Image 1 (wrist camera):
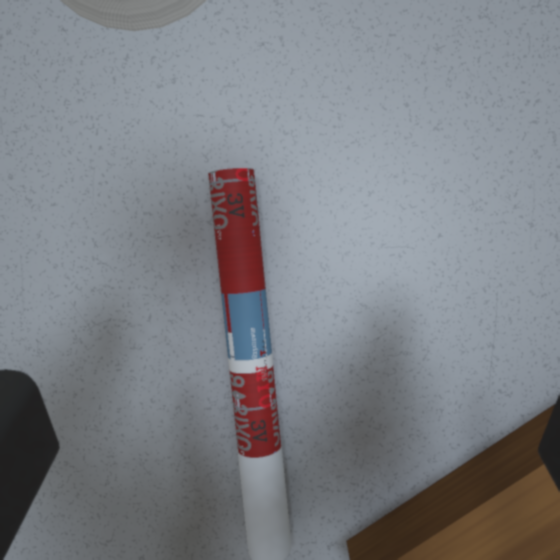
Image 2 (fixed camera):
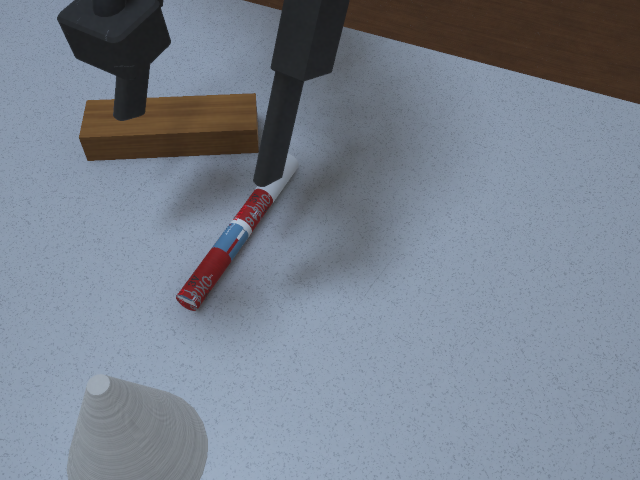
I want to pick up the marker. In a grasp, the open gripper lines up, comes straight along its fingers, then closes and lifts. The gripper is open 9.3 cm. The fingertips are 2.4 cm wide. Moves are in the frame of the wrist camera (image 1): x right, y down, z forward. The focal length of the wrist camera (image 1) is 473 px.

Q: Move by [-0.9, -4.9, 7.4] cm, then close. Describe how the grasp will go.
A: It's held firmly, and lifts cleanly.

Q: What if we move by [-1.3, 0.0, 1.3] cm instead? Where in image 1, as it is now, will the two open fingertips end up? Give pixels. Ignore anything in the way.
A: [21, 393] and [449, 395]

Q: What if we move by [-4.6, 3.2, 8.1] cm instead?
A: [34, 437] and [290, 438]
